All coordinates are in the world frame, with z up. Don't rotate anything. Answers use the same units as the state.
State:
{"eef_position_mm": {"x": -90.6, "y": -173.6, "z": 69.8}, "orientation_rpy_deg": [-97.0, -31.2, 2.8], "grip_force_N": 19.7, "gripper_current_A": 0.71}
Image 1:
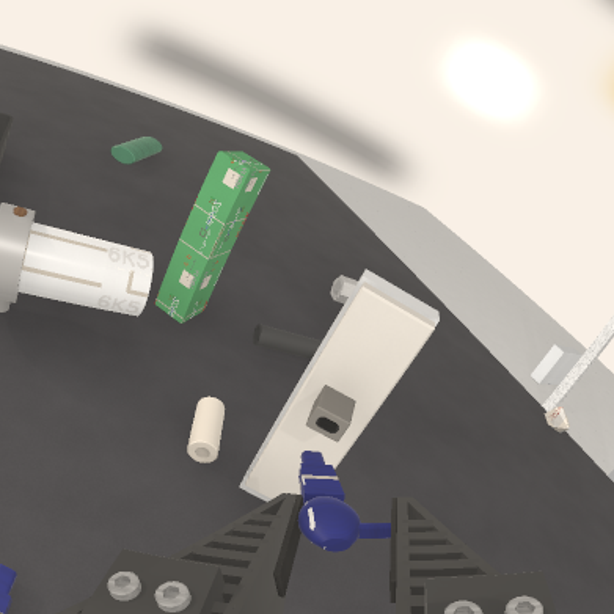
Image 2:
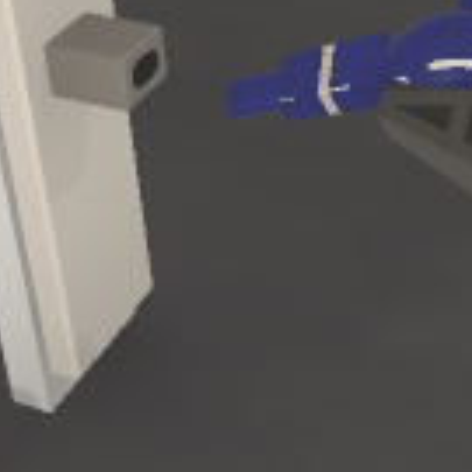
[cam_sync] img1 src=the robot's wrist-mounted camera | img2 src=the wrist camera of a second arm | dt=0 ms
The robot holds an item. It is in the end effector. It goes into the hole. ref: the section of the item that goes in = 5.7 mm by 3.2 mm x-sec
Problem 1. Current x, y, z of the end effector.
{"x": -90.6, "y": -173.6, "z": 69.8}
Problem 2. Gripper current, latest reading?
0.71 A
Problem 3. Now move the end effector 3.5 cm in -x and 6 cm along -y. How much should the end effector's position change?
{"x": -35.0, "y": -60.0, "z": 0.0}
